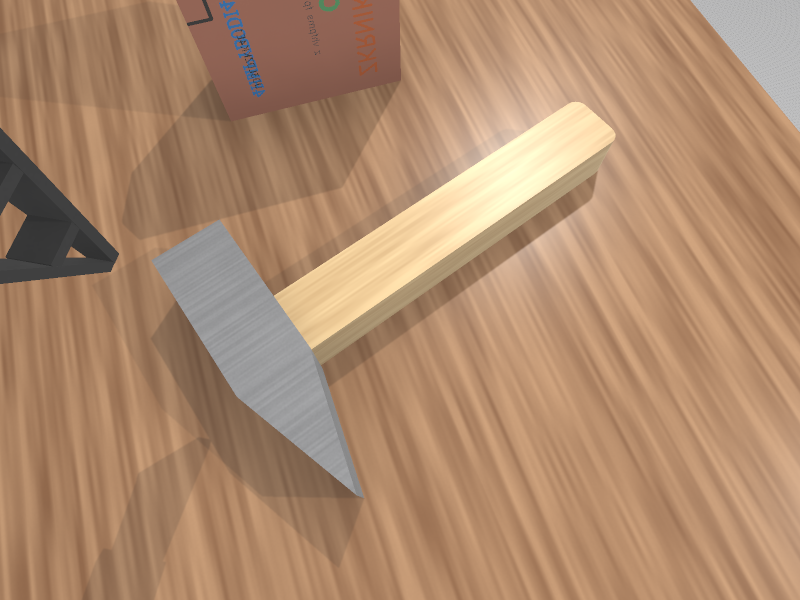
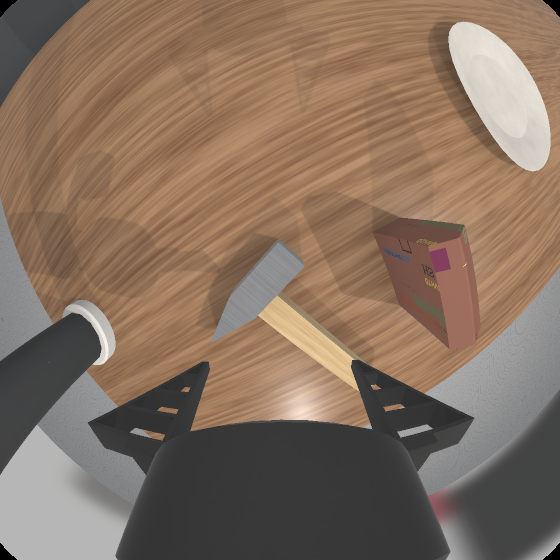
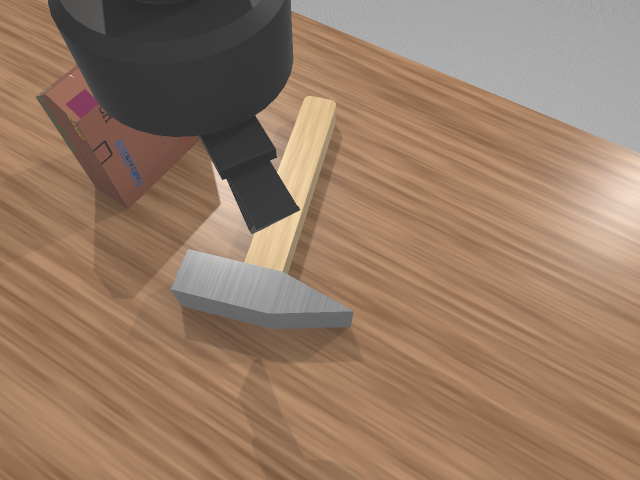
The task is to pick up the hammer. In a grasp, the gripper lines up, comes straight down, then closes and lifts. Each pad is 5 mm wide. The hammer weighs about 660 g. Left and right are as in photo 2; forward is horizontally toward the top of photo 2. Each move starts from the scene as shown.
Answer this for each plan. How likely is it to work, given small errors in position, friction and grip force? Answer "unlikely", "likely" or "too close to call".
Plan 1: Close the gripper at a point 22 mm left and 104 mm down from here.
too close to call
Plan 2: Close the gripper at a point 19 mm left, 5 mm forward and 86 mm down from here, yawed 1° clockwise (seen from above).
unlikely
